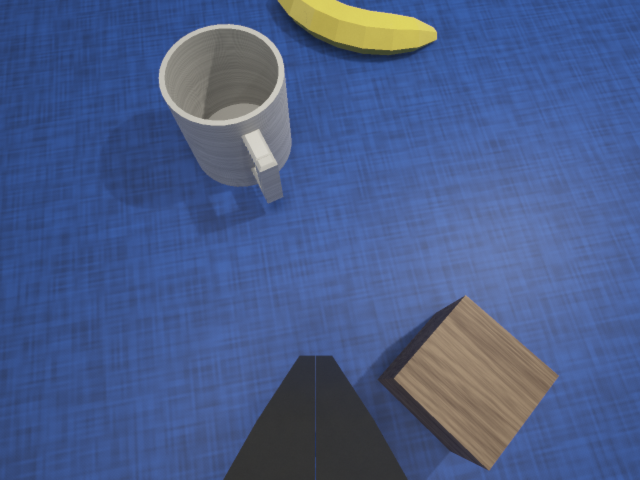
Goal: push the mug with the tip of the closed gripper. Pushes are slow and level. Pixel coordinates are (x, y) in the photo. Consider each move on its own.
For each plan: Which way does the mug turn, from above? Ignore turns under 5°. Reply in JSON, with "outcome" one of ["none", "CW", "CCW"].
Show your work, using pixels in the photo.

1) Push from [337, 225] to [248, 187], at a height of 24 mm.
Center of mass: [238, 124]
Looking along the push, its line passes 38 mm left of the center of mass.
Pushing on the left turns it clockwise.
Answer: {"outcome": "CW"}

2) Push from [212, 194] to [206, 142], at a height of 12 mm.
Center of mass: [238, 124]
Looking along the push, its line passes 29 mm left of the center of mass.
Pushing on the left turns it clockwise.
Answer: {"outcome": "CW"}
